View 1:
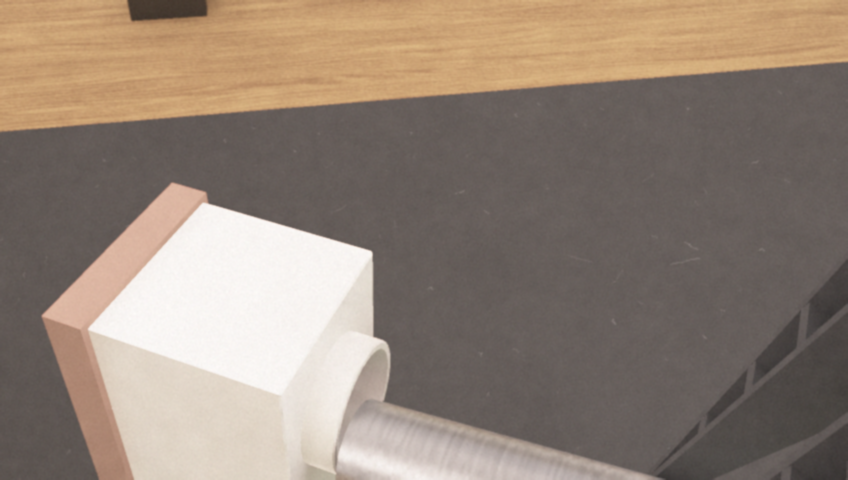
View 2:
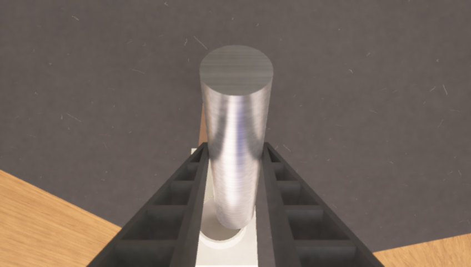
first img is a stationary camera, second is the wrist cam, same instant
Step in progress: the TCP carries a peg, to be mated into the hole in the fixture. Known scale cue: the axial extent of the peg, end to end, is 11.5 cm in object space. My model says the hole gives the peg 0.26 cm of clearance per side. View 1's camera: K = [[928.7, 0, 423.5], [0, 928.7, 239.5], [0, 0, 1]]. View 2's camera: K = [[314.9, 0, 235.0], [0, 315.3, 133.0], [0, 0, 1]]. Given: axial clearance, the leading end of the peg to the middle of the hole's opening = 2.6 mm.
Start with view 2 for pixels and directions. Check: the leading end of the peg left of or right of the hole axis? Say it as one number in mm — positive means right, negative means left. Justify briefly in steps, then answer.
Tip at [234, 210], hole at [220, 217]
Gap along the axis ≈ 2.6 mm
Pushed straight in, it lands at [234, 212]
Its miss has a component of 14.4 px right
Scale that way ≈ 1.62 px/mm
Offset = 14.4 / 1.62 = 8.9 mm
So: +8.9
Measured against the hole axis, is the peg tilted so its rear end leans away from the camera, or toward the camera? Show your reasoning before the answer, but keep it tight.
If it were straight, the peg would be seen about 28° from end-on
It's seen about 22° from end-on
Its rear end leans 28 - 22 = 6° toward the camera, so its tip points away from the camera
So: toward
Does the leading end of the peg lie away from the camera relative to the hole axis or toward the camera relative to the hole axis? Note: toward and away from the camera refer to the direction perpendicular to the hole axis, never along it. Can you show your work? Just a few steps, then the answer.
View 2: tip at [234, 210], hole at [220, 217]
View 1: tip at [358, 449], hole at [363, 407]
Let g be the gap along the axis, d the offset away from view 2's camera, and s the offset to the right in view 2
s ≈ 8.9 mm
In view 2 it looks 3.5 mm out along the axis: 0.44 g + 0.89 d - 0.04 s = 3.5
In view 1 it looks 1.9 mm out along the axis: 0.96 g + 0.22 d - 0.14 s = 1.9
Solving: g = 2.6 mm, d = 3.1 mm
So: away
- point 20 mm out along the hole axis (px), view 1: [444, 434]
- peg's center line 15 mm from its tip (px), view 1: [419, 467]
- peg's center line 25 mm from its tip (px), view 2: [235, 192]
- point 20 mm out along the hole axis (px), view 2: [219, 201]
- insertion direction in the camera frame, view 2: [0.00, 0.66, 0.75]
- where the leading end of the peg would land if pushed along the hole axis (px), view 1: [348, 445]
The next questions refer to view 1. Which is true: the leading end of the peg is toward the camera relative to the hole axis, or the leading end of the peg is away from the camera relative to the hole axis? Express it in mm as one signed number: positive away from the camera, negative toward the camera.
-1.9
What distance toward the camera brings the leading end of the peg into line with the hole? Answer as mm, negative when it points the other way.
-1.9
